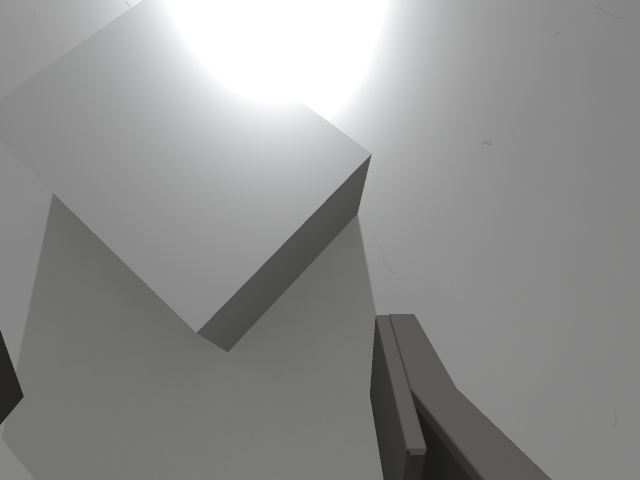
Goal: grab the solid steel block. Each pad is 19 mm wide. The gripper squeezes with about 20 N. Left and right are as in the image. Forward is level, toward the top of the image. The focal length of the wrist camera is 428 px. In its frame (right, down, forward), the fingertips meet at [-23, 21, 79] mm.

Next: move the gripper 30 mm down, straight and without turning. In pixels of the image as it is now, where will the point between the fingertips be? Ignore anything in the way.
[224, 369]

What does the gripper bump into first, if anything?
The table

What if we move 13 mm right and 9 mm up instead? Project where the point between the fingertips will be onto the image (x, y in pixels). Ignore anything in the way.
[255, 350]

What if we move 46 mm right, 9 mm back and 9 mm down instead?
[432, 410]

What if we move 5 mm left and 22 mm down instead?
[196, 366]
